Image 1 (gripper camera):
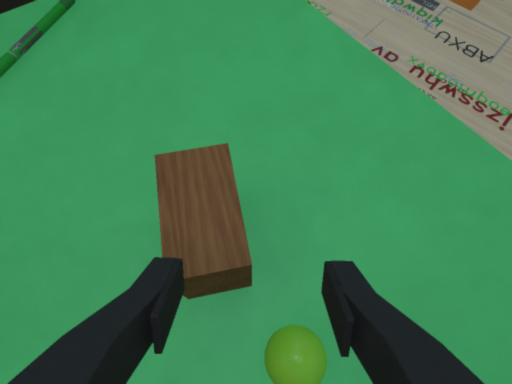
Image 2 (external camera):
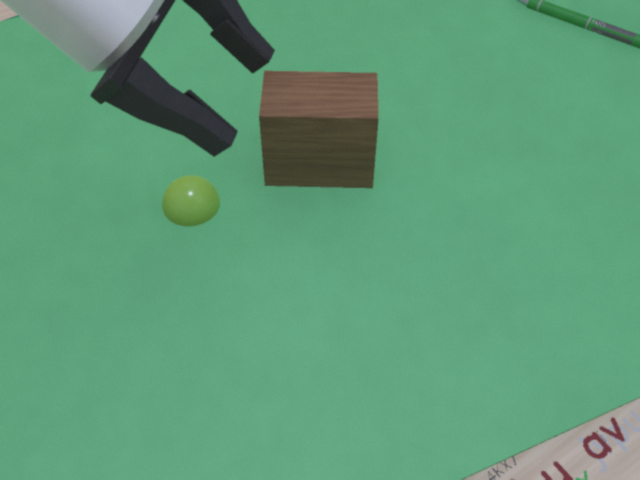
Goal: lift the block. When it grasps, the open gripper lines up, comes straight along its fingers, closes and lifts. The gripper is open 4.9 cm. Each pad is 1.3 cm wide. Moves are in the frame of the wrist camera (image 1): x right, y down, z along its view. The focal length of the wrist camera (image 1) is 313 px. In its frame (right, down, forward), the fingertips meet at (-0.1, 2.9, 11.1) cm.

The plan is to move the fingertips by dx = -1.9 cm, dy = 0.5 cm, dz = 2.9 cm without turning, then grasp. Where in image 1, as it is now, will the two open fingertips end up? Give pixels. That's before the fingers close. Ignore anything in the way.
(155, 267) and (265, 269)

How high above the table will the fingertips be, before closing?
3.0 cm

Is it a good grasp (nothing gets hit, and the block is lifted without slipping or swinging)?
Yes

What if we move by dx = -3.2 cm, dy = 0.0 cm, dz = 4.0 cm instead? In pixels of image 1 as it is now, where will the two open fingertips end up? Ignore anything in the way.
(136, 252) and (238, 254)

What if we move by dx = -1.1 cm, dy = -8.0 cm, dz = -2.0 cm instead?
(129, 15) and (299, 18)

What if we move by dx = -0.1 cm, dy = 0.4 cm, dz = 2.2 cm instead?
(192, 270) and (308, 272)

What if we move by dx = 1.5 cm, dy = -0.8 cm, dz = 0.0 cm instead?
(225, 252) and (364, 255)

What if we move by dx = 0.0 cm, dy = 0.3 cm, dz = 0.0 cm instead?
(183, 282) and (322, 284)
